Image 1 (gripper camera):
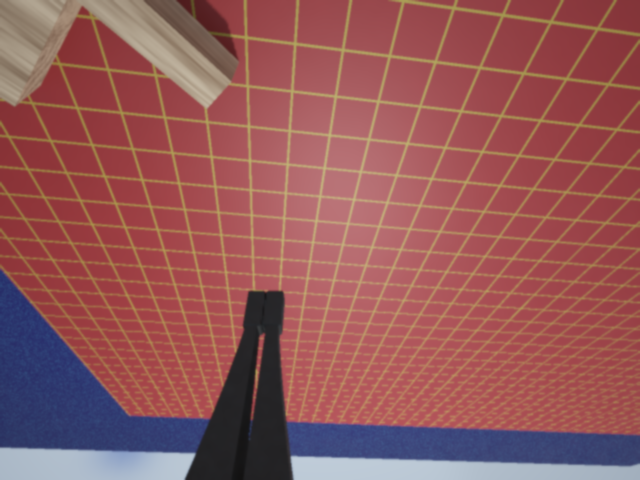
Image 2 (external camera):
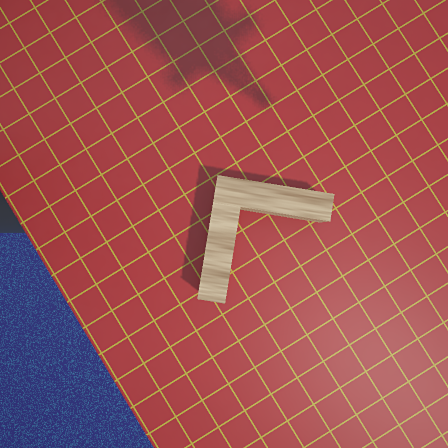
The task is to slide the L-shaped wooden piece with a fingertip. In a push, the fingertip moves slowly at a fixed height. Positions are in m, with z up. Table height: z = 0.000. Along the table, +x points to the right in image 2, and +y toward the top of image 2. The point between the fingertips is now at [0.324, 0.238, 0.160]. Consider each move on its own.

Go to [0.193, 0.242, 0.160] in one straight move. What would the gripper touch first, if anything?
Nothing

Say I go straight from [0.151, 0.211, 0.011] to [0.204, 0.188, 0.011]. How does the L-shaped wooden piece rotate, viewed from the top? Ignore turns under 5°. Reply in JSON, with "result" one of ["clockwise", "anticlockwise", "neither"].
{"result": "anticlockwise"}

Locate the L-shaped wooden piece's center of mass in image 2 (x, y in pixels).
[247, 223]

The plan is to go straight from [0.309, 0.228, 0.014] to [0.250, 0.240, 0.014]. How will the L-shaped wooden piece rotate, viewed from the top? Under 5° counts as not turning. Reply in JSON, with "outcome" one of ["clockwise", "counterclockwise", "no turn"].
{"outcome": "counterclockwise"}

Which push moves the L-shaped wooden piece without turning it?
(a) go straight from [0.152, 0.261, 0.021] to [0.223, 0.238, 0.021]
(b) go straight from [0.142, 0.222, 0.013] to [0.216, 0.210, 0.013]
(b)

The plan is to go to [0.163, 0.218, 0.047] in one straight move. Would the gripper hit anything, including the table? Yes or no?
No

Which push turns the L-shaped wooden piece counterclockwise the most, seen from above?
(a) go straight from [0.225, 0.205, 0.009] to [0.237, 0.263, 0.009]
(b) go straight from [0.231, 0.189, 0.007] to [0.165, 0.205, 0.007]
(a)
